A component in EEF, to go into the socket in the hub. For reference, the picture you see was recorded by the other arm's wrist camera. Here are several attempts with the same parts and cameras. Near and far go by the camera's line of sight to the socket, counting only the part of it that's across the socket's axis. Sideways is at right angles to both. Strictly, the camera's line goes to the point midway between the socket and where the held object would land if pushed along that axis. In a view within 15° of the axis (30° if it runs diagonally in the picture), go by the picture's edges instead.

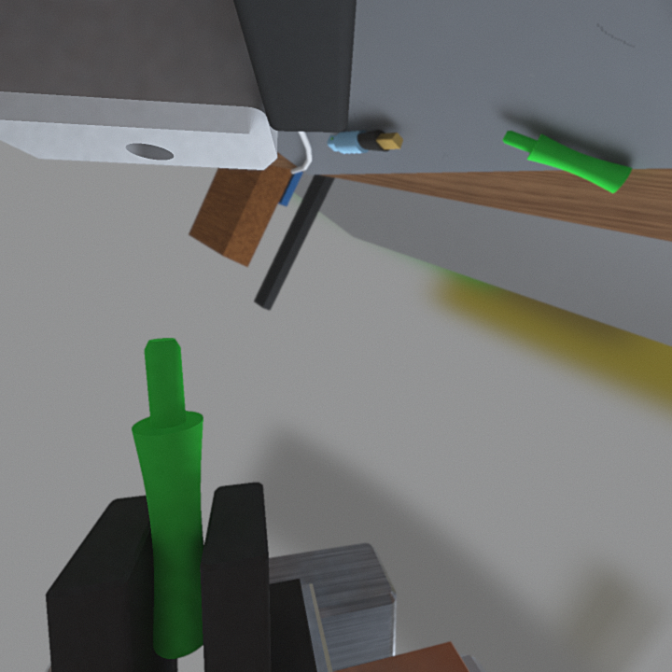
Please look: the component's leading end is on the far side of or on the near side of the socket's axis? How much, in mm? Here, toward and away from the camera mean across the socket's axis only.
3 mm to the far side

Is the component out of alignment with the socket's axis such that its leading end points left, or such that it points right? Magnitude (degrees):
2.3° left
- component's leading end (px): (162, 339)
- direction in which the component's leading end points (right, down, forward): [-0.01, -0.99, -0.14]
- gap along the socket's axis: 26 mm

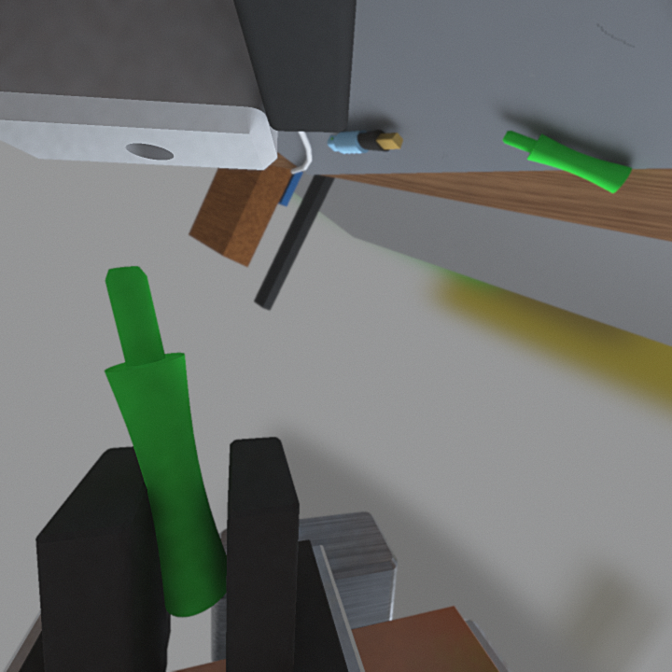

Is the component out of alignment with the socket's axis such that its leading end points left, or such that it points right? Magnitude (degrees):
9.5° left
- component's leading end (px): (124, 268)
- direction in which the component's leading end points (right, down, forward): [-0.14, -0.98, -0.16]
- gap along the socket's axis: 16 mm

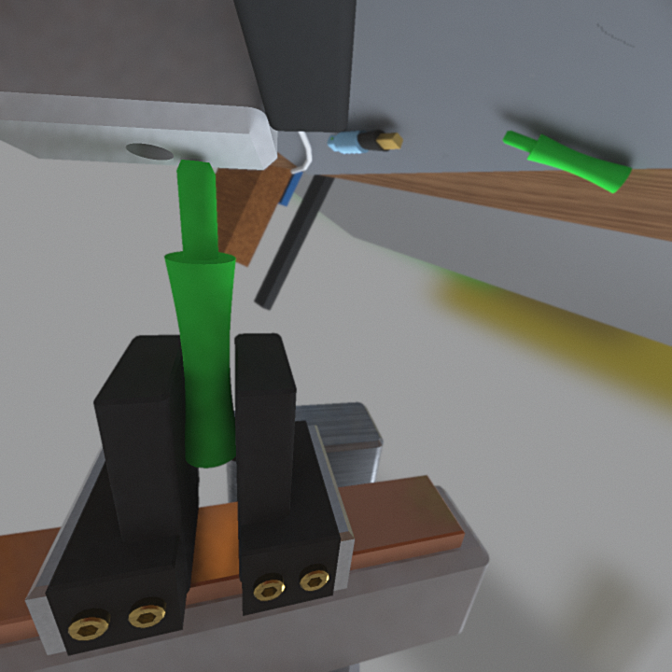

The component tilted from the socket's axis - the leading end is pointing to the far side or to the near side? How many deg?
15.8° to the near side

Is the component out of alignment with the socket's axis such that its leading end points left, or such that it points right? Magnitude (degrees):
2.9° left
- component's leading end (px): (195, 161)
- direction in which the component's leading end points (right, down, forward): [0.09, -0.92, -0.39]
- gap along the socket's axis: 1 mm
